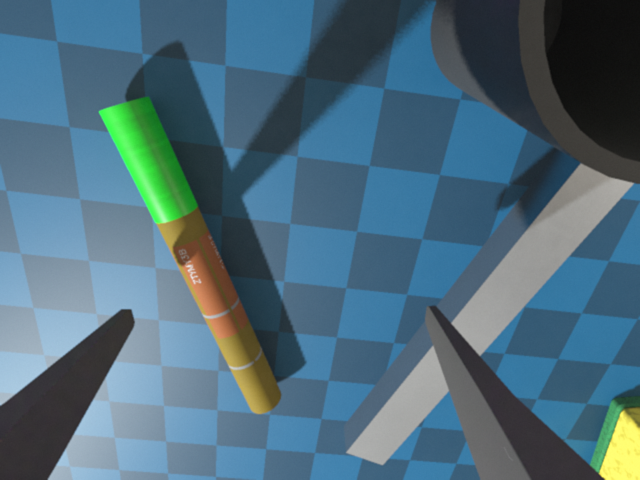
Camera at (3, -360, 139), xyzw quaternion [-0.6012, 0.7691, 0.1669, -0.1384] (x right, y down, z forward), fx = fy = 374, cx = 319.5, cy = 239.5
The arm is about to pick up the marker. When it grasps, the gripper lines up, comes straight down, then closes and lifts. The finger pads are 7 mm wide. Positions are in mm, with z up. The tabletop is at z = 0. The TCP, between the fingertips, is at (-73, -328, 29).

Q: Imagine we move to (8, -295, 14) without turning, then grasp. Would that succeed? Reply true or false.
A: false
